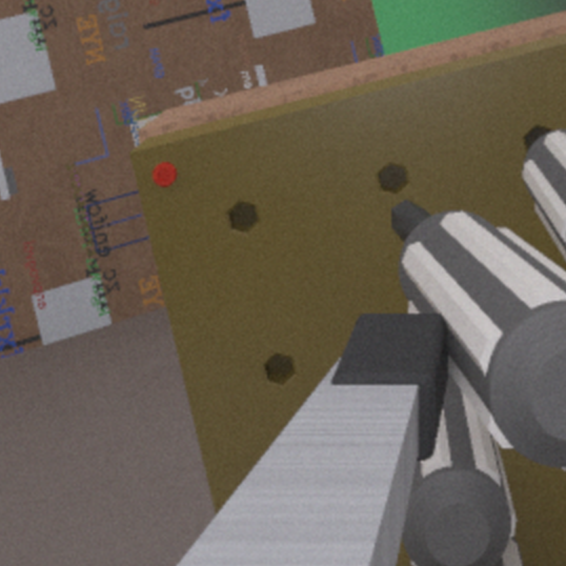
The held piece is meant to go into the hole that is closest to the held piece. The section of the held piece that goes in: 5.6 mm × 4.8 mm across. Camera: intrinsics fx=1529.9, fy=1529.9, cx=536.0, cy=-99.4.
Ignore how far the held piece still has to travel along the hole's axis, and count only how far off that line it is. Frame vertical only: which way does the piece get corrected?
Toward the bottom

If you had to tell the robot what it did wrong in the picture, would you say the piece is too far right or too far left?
I'd say it's too far right.

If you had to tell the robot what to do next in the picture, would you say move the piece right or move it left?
I'd say move it left.

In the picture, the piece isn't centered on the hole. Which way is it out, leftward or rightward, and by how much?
Rightward, 1 mm

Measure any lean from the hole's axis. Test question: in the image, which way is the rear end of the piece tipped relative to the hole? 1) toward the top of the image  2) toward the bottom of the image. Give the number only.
1

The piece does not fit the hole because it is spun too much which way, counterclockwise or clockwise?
clockwise

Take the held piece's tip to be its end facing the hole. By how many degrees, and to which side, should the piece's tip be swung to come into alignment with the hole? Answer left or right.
6 degrees, right

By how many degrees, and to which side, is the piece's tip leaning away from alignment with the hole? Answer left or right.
6 degrees, left
